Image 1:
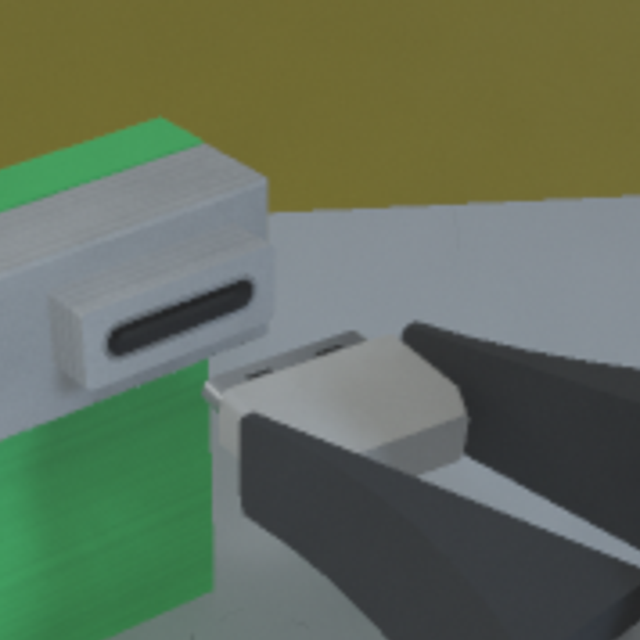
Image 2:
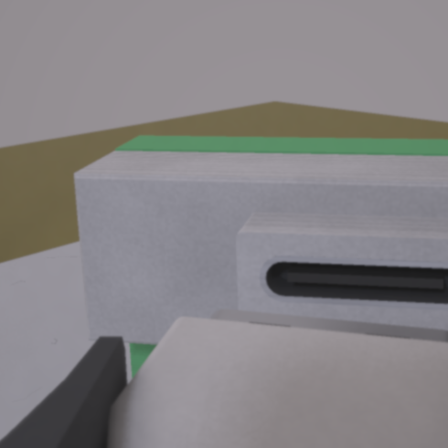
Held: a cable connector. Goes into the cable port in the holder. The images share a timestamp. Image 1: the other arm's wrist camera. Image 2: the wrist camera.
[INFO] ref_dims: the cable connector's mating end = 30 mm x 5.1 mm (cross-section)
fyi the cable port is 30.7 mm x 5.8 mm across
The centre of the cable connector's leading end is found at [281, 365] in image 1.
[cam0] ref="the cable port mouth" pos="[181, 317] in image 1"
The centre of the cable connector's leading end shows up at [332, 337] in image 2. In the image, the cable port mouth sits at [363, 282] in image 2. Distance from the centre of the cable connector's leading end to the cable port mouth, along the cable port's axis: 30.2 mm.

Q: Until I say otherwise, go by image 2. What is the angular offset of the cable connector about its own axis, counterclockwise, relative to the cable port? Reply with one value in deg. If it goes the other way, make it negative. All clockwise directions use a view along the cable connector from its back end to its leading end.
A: -1

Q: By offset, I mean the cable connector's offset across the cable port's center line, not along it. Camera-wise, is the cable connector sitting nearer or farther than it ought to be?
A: nearer

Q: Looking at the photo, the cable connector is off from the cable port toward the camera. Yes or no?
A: Yes

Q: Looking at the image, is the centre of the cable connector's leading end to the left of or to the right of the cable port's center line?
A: left

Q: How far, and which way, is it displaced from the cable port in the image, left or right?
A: 2.5 mm left

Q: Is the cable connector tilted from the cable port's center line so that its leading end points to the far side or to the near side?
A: near side

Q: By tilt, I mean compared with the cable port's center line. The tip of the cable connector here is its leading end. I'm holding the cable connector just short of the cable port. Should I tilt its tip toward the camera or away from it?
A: Away from the camera.

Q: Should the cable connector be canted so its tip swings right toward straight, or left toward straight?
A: Left
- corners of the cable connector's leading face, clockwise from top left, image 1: [203, 378], [359, 326], [356, 352], [202, 405]
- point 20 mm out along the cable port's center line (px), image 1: [251, 364]
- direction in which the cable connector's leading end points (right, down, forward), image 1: [-0.48, -0.58, 0.66]
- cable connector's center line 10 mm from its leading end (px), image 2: [314, 386]
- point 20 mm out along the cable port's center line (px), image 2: [352, 339]
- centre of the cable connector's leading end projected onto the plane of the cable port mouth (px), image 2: [354, 250]
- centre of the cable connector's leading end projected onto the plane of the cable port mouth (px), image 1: [173, 293]

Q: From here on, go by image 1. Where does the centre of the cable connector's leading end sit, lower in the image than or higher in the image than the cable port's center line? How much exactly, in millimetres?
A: 2.6 mm higher

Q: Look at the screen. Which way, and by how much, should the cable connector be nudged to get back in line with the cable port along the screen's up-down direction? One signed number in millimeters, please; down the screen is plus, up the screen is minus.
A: +2.6 mm
